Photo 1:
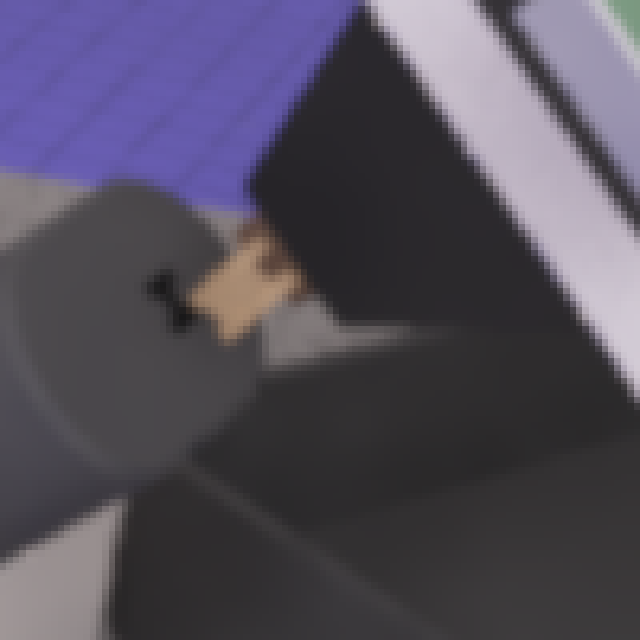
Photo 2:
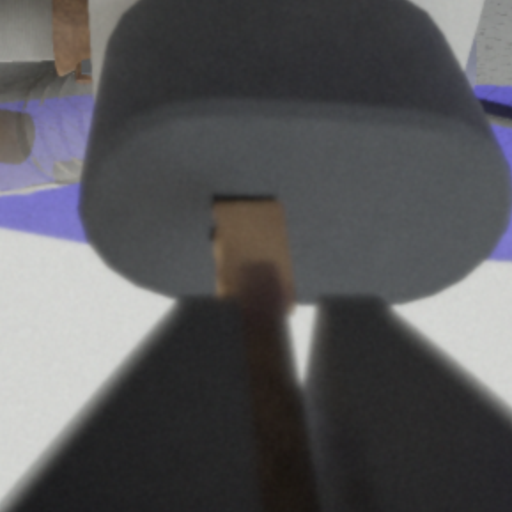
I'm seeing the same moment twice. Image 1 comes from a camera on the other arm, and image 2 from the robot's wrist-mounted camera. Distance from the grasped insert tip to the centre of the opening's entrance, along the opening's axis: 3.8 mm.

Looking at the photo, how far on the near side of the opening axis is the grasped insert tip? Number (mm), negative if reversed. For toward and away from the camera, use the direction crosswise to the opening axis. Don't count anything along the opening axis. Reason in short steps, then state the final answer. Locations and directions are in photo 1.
Photo 1: tip at (219, 309), opening at (172, 301)
Photo 2: tip at (247, 222), opening at (242, 218)
Let g be the gap along the axis, d the offset away from photo 1's camera, and s the offset downward in photo 1
s ≈ 3.0 mm
In photo 1 it looks 3.3 mm out along the axis: 0.85 g + 0.53 d = 3.3
In photo 2 it looks 0.4 mm across the axis (right is positive): -0.98 d + 0.19 s = 0.4
Solving: g = 3.8 mm, d = 0.2 mm
Answer: -0.2

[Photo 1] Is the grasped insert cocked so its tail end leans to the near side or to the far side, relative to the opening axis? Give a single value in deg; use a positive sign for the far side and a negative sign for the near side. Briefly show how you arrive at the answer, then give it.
Tip at (219, 309)
10 mm back along its center line: (287, 250)
If it were straight, that would be at (300, 261)
The difference has a component of 3.2 px to the near side
At about 5.41 px/mm, that's 3.2 / 5.41 = 0.6 mm
Its tail end leans asin(0.6 / 10) = 3° that way, so its tip points to the far side
Answer: -3

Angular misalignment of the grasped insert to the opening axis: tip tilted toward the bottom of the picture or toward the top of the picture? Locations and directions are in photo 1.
down

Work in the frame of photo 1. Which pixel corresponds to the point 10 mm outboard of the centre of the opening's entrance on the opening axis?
(251, 253)

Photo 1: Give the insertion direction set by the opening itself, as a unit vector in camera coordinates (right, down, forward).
[-0.63, 0.43, 0.65]

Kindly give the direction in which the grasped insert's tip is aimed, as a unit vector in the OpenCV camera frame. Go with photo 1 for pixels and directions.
[-0.51, 0.53, 0.67]

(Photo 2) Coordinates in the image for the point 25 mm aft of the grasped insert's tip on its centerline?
(275, 503)

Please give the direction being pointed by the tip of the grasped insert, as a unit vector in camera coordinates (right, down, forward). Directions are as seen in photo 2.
[-0.07, -0.88, 0.46]

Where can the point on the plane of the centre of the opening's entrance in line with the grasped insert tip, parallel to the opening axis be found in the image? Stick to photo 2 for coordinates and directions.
(245, 194)

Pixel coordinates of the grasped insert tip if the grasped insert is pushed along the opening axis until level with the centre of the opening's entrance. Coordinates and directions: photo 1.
(189, 327)
